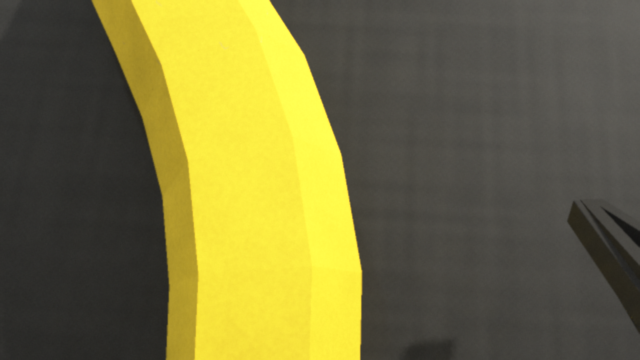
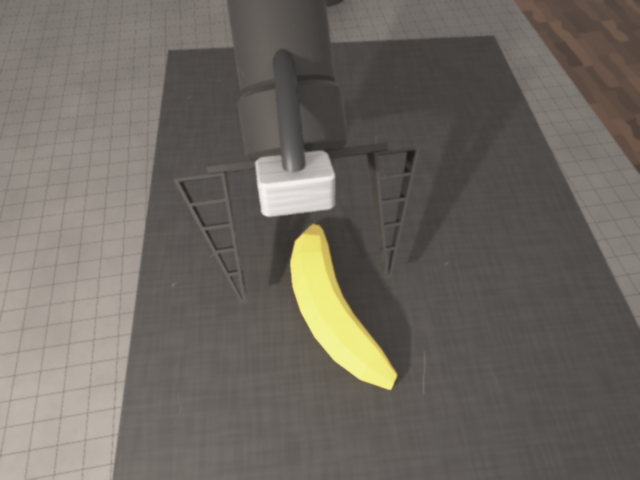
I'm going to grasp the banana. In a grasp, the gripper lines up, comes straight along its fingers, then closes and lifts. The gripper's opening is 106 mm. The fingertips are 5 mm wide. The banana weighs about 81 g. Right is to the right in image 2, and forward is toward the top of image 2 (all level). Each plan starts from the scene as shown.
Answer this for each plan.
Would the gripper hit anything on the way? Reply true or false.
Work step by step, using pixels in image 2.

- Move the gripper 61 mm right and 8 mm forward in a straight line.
Path of the gripper's tip: (317, 289) to (395, 281)
Height above the table: 20 mm to 20 mm
After 40 mm, a finger hits the banana at (300, 294).
Answer: true

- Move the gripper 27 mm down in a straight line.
Path of the gripper's tip: (317, 289) to (316, 304)
Height above the table: 20 mm to -7 mm
After 19 mm, a finger hits the table at (248, 310).
Answer: true
